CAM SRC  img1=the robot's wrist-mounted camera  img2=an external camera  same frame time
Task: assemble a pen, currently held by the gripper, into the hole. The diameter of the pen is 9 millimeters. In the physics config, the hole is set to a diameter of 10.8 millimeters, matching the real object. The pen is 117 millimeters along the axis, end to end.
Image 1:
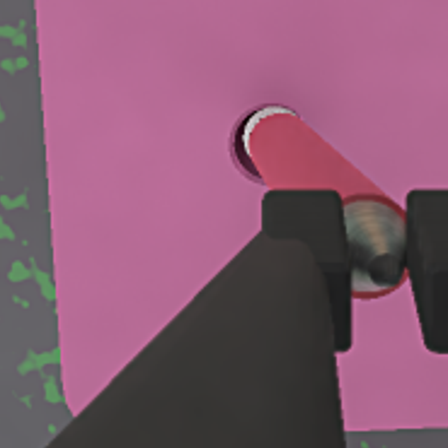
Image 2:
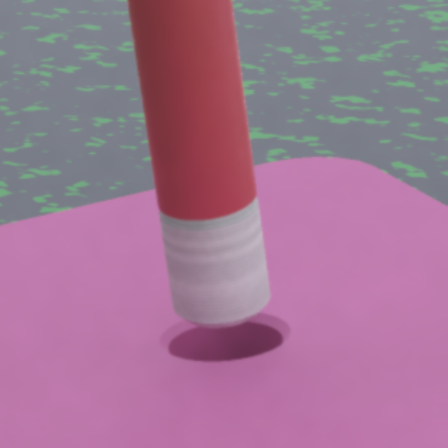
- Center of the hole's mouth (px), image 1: (270, 144)
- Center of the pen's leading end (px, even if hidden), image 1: (274, 137)
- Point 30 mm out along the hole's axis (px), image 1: (272, 187)
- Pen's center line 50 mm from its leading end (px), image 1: (307, 177)
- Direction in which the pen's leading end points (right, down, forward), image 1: [-0.02, 0.02, 1.00]
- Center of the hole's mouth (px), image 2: (224, 335)
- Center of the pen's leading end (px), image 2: (222, 309)
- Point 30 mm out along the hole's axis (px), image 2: (194, 31)
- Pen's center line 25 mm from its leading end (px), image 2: (188, 65)
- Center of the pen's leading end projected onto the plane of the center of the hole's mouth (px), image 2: (225, 342)
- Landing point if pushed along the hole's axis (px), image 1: (274, 133)

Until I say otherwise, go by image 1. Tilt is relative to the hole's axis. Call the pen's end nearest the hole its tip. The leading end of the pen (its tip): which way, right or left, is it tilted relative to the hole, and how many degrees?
Left, 4°

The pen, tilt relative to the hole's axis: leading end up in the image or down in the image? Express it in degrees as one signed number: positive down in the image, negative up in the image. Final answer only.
5

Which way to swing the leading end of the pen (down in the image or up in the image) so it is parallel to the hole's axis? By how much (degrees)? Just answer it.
Up, 5°

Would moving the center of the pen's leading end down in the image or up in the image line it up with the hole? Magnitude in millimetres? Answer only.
Down, 1.7 mm

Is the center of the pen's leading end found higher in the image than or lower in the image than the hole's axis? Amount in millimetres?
Higher, 1.7 mm

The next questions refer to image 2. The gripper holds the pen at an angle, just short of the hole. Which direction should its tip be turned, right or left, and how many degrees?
Left, 2 degrees

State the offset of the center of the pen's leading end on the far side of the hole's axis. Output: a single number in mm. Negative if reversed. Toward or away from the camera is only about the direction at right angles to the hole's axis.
-1.8
